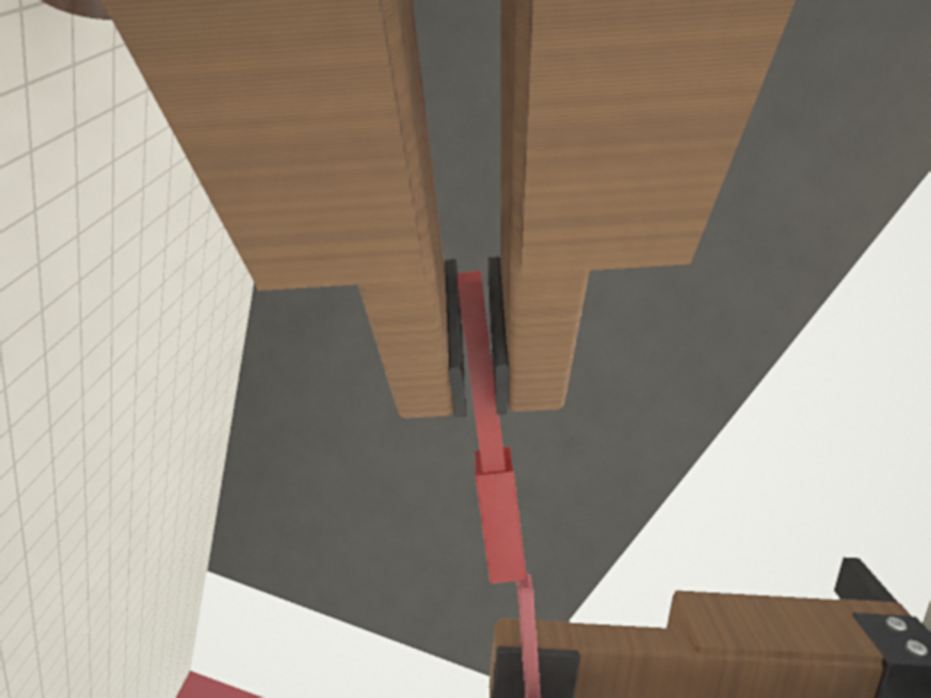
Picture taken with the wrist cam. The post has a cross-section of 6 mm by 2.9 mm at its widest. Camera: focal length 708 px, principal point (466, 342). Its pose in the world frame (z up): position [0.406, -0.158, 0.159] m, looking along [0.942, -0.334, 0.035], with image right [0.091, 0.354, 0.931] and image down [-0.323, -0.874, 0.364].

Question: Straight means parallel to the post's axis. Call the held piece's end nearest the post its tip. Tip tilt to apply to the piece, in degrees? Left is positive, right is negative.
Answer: +2°
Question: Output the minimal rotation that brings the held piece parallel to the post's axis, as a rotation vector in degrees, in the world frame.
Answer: [2, 0, 0]
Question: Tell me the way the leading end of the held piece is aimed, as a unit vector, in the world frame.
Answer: [0.00, -0.88, 0.47]
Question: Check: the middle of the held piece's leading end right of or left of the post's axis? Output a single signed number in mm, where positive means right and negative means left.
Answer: -3.3
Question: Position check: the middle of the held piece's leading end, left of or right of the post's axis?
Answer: left
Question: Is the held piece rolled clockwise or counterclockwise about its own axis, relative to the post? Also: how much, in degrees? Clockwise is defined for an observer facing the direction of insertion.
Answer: 0 degrees
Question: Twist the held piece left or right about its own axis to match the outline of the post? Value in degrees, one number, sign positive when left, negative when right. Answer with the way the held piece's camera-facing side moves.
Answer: 0
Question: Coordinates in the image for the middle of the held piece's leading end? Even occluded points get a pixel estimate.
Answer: (506, 566)
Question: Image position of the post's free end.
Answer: (524, 580)
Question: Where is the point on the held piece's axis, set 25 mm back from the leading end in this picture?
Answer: (492, 456)
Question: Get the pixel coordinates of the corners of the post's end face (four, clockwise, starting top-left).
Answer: (520, 573), (527, 573), (529, 587), (521, 588)
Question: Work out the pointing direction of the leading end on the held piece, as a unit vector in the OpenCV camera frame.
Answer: [0.13, 0.94, 0.31]
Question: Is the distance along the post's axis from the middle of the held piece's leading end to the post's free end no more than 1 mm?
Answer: no
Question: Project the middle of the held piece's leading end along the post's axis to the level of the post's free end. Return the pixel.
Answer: (508, 581)
